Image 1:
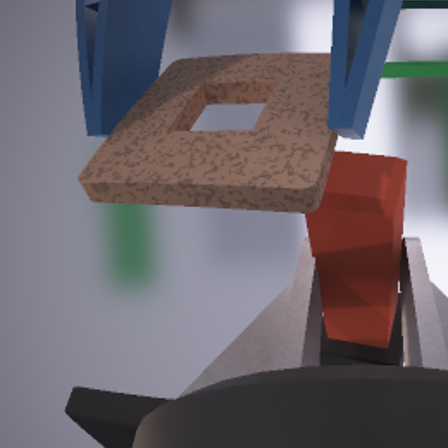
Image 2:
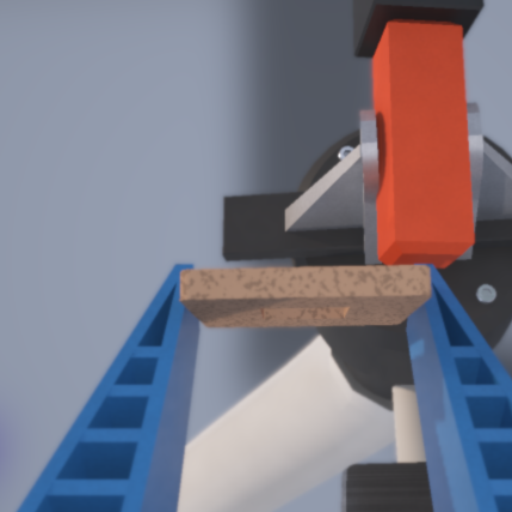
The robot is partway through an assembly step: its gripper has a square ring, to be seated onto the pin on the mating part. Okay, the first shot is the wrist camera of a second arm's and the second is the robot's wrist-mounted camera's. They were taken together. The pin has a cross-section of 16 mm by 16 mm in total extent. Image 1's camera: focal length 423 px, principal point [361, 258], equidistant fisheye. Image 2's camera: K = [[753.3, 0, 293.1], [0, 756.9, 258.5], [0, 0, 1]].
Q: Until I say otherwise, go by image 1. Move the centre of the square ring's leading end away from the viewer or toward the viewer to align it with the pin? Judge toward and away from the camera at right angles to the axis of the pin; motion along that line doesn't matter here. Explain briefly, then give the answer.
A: Image 1: leading end at [229, 127], pin at [357, 172]
Image 2: leading end at [303, 287], pin at [424, 261]
Let g be the gap along the axis, d the offset away from image 1's camera, and s the offset to the right in image 1
s ≈ -22.1 mm
In image 1 it looks 10.4 mm out along the axis: 0.78 g + 0.62 d + 0.12 s = 10.4
In image 2 it looks 4.3 mm out along the axis: 0.97 g - 0.23 d - 0.04 s = 4.3
Solving: g = 6.6 mm, d = 12.8 mm
Final answer: Toward

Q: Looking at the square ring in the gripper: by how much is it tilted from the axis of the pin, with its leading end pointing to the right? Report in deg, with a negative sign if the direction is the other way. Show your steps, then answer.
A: Leading end at [229, 127]
10 mm back along its center line: [218, 82]
If it were straight, that would be at [218, 81]
The difference has a component of 0.3 px to the right
At about 5.53 px/mm, that's 0.3 / 5.53 = 0.1 mm
Its tail end leans asin(0.1 / 10) = 1° that way, so its leading end points to the left
Final answer: -1

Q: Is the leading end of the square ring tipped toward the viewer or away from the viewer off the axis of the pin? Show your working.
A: If it were straight, the square ring would be seen about 60° from end-on
It's seen about 58° from end-on
Its tail end leans 60 - 58 = 2° toward the viewer, so its leading end points away from the viewer
Final answer: Away

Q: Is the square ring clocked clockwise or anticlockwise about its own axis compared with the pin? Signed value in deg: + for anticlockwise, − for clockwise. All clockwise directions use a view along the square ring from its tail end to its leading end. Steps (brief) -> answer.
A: Across its leading end, its midline runs from [138, 129] to [340, 129]
Matched to the pin, that would run from [143, 123] to [338, 136]
So it's rolled about 6° anticlockwise
Final answer: 6

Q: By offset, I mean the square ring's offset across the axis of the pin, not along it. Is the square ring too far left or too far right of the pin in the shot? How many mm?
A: Left, 22.1 mm
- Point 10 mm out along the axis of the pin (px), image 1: [355, 126]
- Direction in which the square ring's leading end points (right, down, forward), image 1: [0.01, 0.61, 0.80]
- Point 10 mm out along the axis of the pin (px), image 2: [426, 309]
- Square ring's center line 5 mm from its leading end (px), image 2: [304, 312]
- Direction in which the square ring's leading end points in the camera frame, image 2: [-0.02, -0.98, 0.20]
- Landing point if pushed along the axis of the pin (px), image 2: [303, 255]
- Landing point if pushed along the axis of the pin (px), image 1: [236, 153]

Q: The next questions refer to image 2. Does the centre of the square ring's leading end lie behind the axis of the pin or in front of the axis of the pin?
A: In front

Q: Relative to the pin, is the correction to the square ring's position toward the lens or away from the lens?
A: Away from the lens
